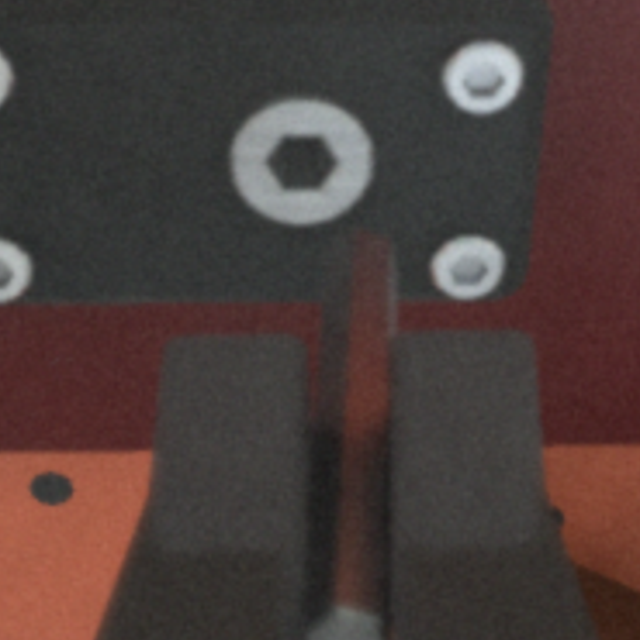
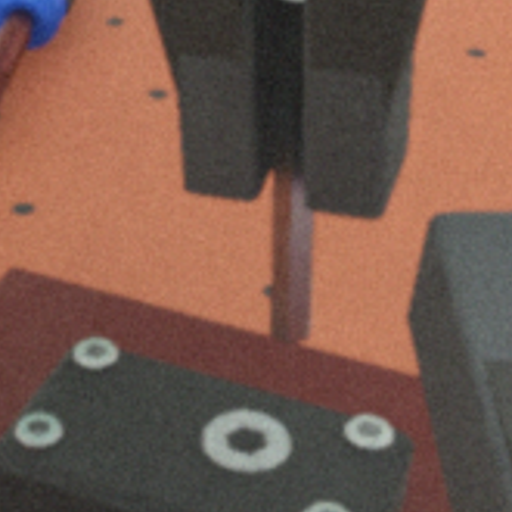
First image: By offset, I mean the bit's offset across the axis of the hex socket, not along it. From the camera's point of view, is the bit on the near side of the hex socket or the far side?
The near side.

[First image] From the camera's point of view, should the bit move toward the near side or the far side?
Toward the far side.

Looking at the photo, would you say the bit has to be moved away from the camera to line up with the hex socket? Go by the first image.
Yes

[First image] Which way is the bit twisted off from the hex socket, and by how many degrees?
Clockwise, 18°

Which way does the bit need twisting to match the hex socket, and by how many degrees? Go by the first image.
Counterclockwise, 18°

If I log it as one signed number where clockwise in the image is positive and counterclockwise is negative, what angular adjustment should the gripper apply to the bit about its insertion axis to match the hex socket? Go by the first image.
-18°

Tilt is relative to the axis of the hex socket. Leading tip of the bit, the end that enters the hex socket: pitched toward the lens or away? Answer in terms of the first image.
Away

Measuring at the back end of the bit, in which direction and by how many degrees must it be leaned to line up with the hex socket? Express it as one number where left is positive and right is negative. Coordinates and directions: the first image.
-4°

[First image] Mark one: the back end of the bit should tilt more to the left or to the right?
right

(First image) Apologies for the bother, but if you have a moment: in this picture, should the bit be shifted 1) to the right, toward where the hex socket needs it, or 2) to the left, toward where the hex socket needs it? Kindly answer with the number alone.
2

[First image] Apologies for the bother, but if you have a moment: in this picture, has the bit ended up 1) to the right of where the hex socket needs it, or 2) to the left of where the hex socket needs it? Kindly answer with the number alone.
1

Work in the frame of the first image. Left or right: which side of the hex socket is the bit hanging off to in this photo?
right
